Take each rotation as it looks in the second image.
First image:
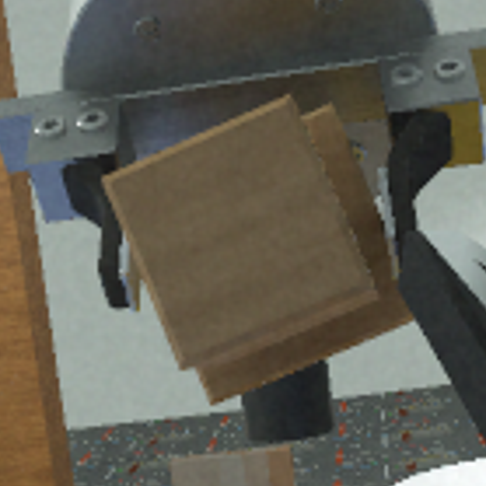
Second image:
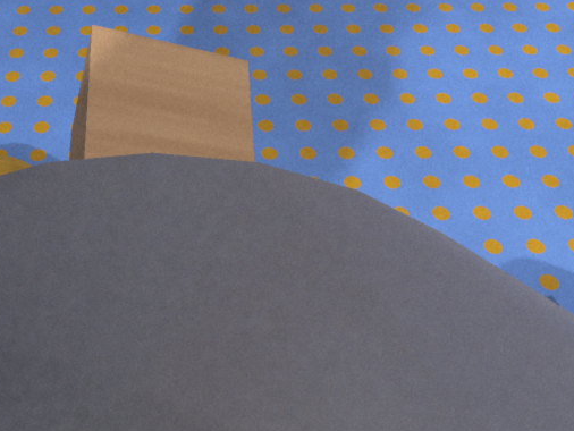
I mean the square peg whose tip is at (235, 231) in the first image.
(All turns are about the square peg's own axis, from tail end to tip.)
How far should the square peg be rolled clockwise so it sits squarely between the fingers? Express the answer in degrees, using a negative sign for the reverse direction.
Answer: -16
